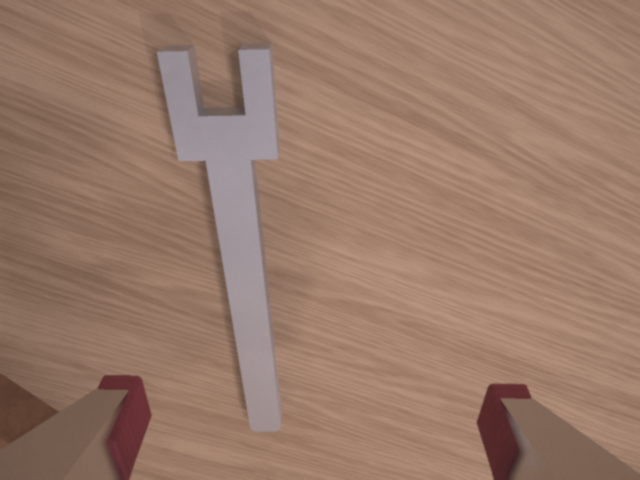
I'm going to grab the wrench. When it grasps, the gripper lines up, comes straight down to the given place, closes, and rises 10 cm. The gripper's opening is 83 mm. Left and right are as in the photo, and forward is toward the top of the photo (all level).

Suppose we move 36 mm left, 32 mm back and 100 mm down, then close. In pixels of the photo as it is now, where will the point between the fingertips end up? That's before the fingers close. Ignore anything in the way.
[240, 266]

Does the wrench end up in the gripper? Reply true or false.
true

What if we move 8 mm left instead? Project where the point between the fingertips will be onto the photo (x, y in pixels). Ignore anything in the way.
[283, 399]

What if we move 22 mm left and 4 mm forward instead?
[224, 387]

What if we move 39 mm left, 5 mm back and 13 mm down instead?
[174, 371]

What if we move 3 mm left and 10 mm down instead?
[304, 368]

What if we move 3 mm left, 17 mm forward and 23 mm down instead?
[304, 288]

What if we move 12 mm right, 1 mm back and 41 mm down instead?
[354, 297]

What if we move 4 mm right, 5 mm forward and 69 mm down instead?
[328, 234]

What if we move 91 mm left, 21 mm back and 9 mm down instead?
[2, 420]
